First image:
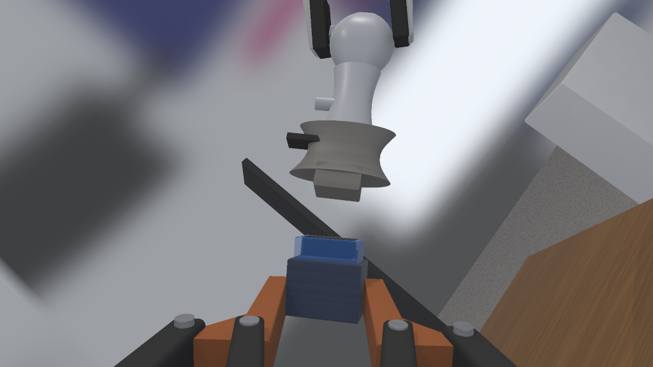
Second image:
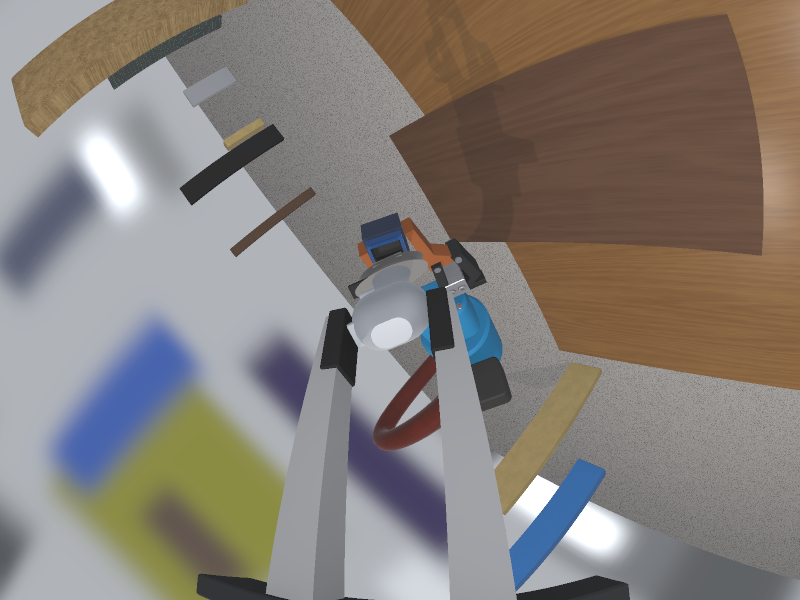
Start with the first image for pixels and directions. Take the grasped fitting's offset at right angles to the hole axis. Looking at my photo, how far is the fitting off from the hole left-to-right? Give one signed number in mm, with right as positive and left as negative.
+1 mm

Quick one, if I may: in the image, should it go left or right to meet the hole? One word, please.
left

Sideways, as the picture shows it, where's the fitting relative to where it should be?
Too far right

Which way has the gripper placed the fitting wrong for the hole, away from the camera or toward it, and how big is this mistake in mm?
Away from the camera, 2 mm.

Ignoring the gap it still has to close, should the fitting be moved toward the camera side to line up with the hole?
Yes

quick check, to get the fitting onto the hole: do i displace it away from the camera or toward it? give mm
toward the camera, 2 mm

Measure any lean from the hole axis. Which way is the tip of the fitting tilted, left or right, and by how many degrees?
Left, 5 degrees

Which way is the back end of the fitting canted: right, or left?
It's canted right.

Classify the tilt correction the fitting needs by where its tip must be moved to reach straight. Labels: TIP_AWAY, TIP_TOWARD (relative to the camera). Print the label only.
TIP_AWAY

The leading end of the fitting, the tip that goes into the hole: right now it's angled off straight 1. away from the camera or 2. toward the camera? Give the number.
2
